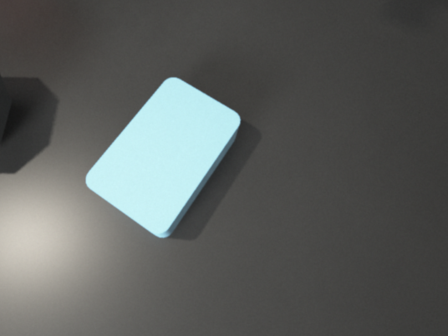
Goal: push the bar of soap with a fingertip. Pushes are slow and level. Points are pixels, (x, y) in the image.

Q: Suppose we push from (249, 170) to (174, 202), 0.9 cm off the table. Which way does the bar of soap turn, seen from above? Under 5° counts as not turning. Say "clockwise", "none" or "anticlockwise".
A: clockwise
